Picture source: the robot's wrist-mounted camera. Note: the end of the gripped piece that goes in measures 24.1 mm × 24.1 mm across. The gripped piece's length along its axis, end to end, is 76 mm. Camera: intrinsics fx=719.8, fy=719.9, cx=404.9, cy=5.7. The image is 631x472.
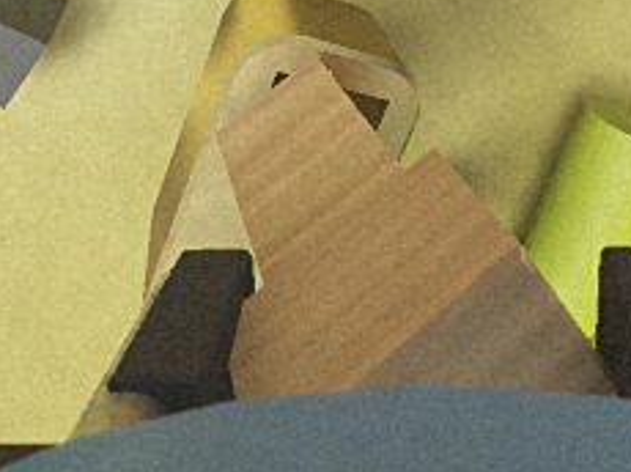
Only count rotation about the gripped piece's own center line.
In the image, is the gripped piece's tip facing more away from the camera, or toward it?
Away

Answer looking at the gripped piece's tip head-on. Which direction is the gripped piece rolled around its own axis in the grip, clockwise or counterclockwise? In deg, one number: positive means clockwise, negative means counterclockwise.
31
